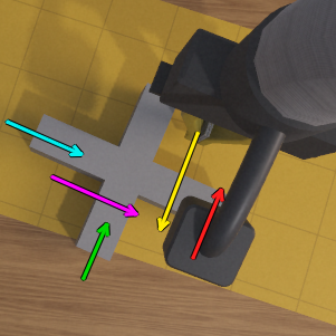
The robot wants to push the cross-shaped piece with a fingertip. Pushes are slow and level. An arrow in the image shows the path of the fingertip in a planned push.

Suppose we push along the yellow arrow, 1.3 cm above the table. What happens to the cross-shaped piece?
It slides, and turns clockwise by about 35° (seen from above).
